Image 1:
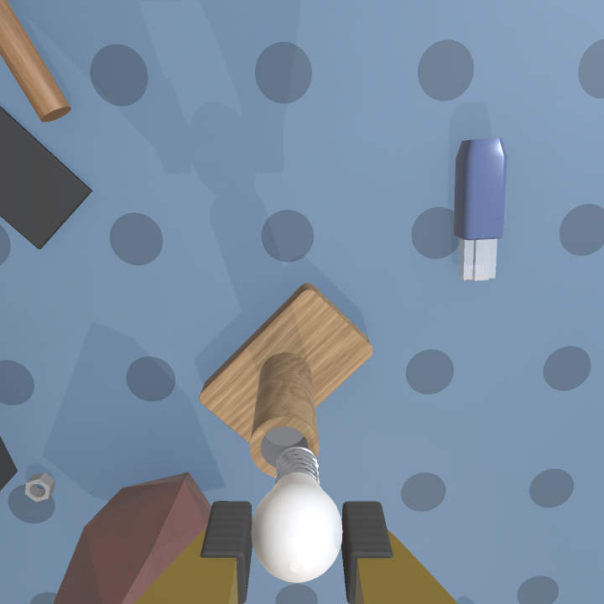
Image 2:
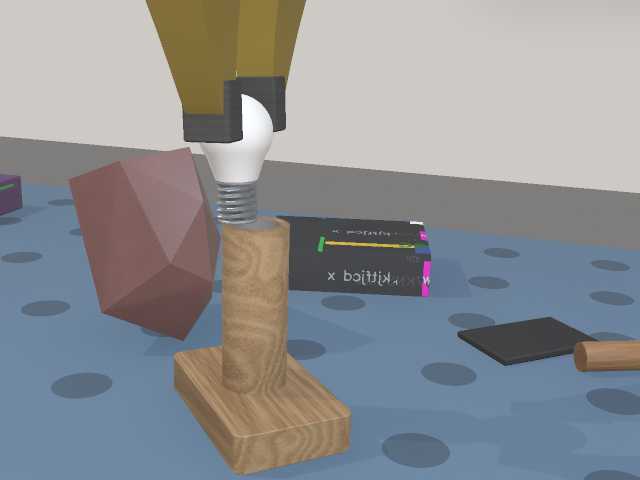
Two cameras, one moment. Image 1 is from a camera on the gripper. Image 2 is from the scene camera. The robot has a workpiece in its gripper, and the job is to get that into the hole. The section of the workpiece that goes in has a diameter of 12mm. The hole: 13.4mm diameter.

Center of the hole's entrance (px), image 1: (284, 448)
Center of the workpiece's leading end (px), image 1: (297, 463)
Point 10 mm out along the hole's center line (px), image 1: (284, 468)
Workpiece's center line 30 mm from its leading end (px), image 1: (296, 545)
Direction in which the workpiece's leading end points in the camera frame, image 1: [-0.01, -0.31, 0.95]
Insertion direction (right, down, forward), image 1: [-0.02, -0.26, 0.97]
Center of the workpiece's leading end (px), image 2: (238, 220)
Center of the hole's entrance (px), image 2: (256, 224)
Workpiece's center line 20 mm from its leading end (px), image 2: (235, 151)
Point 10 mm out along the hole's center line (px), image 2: (256, 190)
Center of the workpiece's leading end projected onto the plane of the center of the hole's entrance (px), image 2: (238, 225)
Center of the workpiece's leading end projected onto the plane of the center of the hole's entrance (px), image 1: (297, 460)
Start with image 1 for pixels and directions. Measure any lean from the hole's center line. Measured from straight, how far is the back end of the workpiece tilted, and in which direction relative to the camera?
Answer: 3°, away from the camera
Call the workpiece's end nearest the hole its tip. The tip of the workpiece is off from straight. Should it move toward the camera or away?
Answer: away
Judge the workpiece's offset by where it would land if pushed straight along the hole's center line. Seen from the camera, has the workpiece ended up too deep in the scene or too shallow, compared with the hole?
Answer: Too deep
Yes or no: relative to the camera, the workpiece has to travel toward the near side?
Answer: Yes
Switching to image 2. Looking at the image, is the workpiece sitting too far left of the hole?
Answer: Yes
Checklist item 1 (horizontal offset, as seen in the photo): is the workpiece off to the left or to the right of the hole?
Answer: Left
